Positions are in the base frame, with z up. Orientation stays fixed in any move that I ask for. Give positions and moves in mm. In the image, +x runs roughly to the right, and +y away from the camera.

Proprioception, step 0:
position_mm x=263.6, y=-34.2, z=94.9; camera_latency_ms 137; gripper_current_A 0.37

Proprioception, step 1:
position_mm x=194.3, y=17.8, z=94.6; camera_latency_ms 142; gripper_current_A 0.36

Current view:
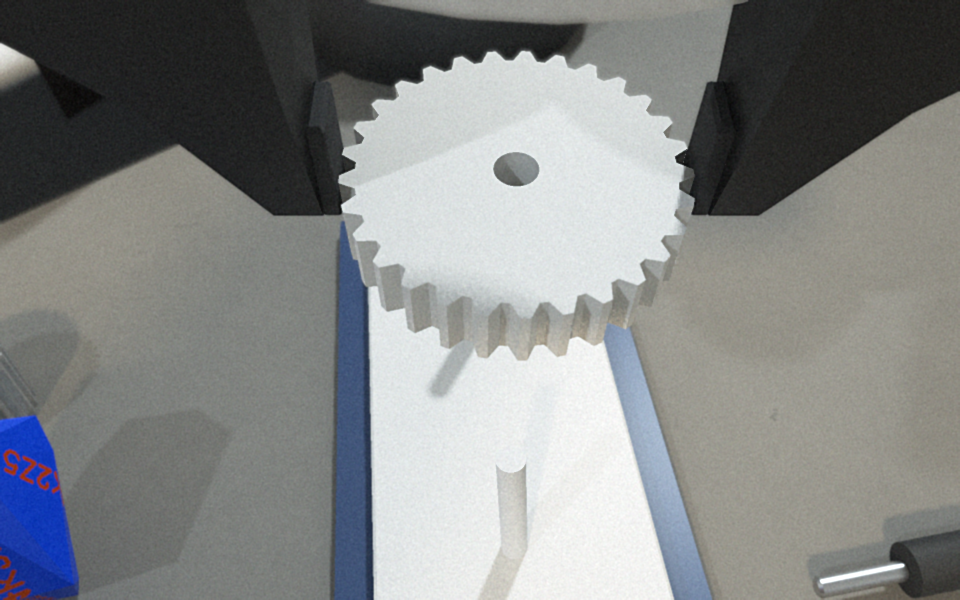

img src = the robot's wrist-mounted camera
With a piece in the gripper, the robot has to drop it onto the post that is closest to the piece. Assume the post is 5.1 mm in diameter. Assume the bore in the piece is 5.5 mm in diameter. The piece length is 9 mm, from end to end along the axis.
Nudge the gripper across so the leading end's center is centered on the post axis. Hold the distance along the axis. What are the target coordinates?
x=192.9, y=12.6, z=94.6

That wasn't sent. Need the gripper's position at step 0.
x=263.6, y=-34.2, z=94.9
